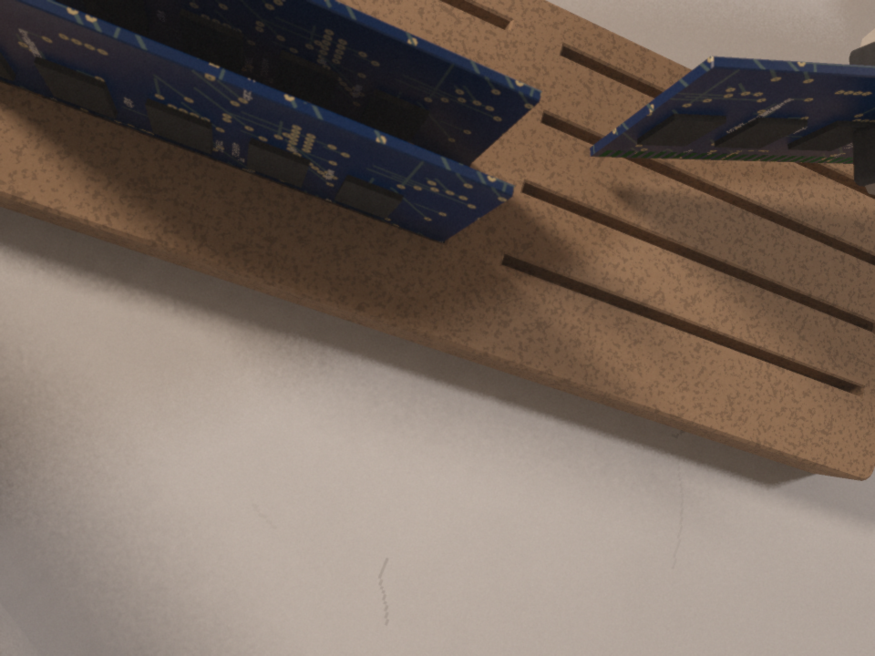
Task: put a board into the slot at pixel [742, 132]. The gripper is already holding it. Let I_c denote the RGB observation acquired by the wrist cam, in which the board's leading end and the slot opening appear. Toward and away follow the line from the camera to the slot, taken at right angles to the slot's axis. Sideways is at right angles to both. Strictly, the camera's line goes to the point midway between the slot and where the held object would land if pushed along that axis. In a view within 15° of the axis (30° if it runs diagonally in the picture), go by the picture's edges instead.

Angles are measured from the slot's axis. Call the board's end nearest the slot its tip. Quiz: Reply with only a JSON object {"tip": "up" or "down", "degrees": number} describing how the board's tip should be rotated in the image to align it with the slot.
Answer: {"tip": "up", "degrees": 2}

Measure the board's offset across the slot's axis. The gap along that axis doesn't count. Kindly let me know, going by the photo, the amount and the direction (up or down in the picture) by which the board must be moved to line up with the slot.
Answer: Up, 8.1 mm

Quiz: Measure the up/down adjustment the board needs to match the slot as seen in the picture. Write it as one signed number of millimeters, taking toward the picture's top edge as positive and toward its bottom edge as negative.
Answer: +8.1 mm

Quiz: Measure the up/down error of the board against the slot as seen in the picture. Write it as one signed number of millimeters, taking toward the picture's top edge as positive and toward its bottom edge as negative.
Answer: -8.1 mm

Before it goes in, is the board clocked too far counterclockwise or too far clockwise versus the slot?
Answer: counterclockwise

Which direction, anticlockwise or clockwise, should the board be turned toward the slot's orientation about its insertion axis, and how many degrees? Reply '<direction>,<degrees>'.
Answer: clockwise,19

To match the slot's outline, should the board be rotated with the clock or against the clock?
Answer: with

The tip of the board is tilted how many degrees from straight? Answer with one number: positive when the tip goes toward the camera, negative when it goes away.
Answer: -4°
